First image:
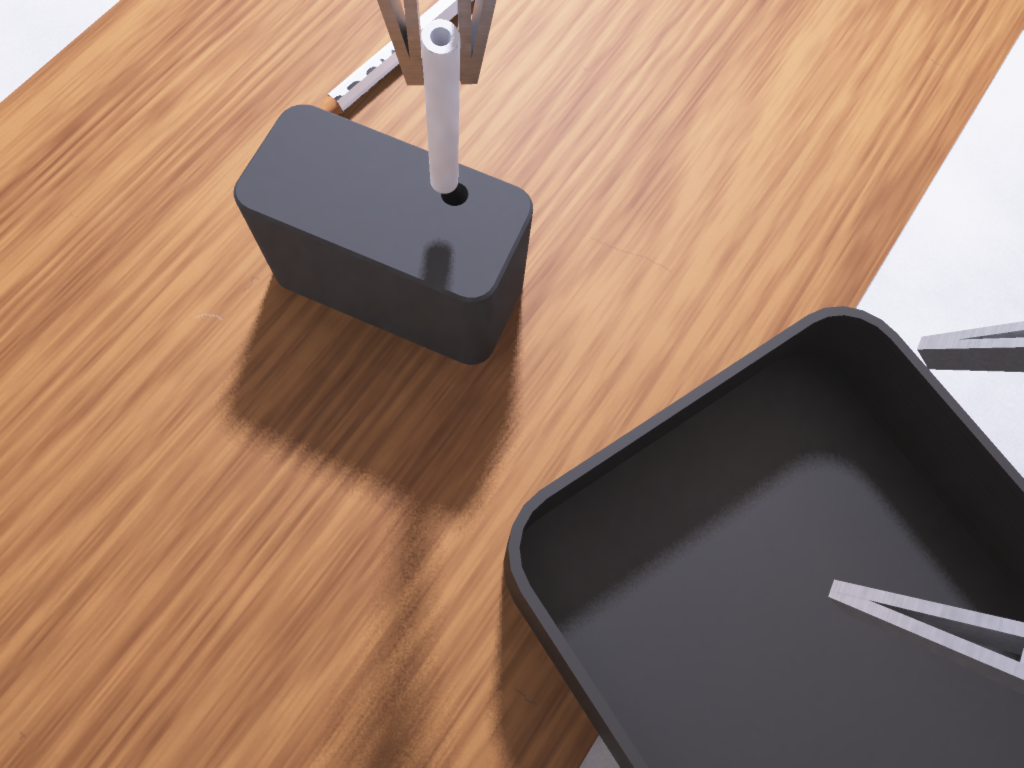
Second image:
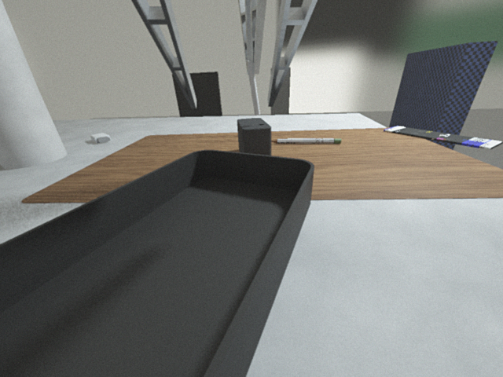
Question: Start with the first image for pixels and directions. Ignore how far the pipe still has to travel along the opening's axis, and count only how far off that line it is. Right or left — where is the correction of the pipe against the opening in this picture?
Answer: Right
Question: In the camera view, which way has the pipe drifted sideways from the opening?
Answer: To the left
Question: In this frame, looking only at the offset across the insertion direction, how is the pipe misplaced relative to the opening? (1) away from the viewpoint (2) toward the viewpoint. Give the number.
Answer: 2
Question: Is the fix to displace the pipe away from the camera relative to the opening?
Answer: Yes
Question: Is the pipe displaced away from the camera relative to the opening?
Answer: No
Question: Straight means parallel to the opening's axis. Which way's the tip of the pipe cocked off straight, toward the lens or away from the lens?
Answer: Away
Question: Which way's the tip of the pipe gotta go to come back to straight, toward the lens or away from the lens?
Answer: Toward
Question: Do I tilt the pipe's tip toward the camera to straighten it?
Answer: Yes.
